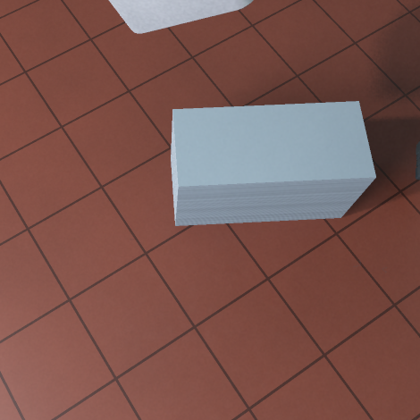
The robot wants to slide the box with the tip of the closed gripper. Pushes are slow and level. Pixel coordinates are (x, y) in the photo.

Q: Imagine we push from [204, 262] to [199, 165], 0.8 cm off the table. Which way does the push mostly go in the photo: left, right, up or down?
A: up

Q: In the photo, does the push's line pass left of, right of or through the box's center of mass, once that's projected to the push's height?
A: Left of it

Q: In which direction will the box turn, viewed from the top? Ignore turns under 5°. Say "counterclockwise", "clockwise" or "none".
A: clockwise
